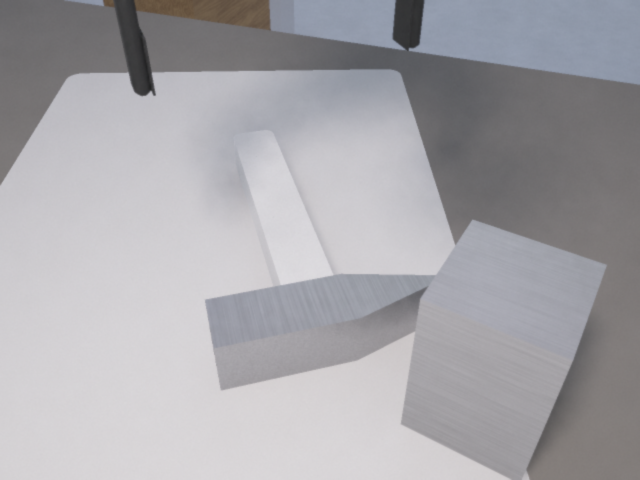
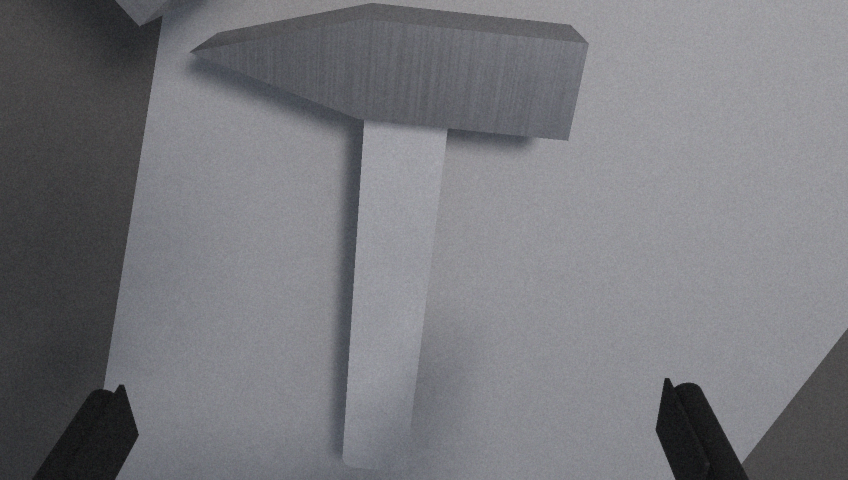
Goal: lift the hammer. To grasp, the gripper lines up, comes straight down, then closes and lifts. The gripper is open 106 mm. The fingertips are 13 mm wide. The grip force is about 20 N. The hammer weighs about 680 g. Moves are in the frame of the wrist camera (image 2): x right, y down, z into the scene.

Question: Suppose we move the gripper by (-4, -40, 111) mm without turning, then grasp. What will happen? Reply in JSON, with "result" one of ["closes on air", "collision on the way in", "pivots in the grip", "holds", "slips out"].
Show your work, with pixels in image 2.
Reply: Open fingertips: (252, 225) and (542, 220)
Their height above the table: 8 mm
Way in: clear.
The fingers overlap it by 14 mm from their tips.
Width at the pads: 28 mm
Once gripped, the pads press on it about 5° from head-on.
Weight: about 680 g
Center of mass: (421, 88), 52 mm horizontally from the middle of where it's gripped
That's more twist than the pads can resist.
Answer: {"result": "pivots in the grip"}
